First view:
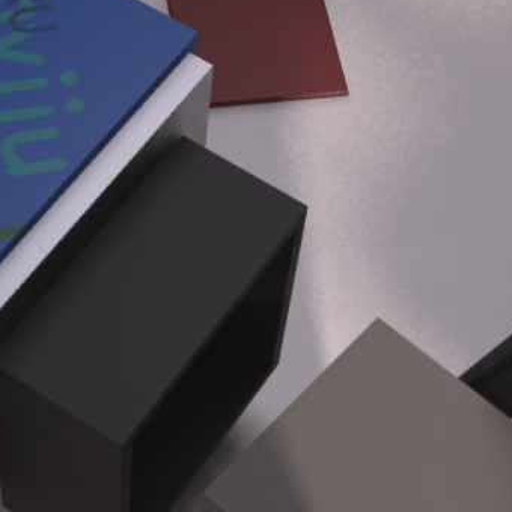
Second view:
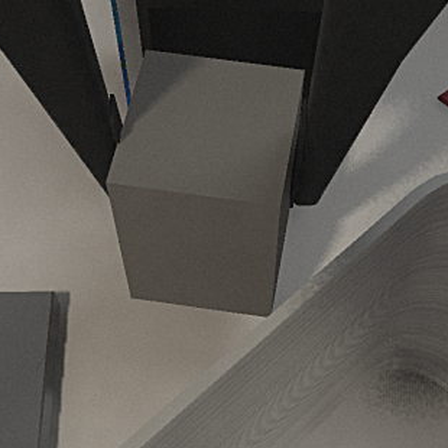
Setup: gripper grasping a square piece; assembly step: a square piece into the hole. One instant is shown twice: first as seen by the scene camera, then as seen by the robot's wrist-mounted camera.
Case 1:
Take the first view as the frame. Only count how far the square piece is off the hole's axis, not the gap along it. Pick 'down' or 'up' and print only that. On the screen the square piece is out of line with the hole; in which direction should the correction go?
up
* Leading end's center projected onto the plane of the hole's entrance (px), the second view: (226, 92)
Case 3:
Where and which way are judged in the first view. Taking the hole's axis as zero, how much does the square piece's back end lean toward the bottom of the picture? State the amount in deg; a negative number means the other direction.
+8
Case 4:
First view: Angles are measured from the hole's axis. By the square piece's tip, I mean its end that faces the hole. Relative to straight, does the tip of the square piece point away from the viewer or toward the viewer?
away
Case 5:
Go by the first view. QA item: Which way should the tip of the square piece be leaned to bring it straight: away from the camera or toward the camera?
The tip should be leaned 4° toward the camera.
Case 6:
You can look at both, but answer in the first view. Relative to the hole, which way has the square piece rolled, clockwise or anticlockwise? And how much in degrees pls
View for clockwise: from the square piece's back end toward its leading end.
0°
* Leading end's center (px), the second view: (225, 131)
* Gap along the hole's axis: 13.7 mm
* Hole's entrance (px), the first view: (209, 400)
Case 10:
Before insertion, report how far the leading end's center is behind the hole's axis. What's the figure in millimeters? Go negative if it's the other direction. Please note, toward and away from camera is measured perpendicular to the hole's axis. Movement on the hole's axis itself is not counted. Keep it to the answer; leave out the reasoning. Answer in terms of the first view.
-1.1
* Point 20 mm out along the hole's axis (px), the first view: (327, 473)
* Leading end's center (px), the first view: (281, 461)
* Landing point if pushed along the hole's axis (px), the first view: (201, 411)
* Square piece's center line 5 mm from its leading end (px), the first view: (307, 483)
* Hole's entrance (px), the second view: (235, 92)
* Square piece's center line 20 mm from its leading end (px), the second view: (212, 191)
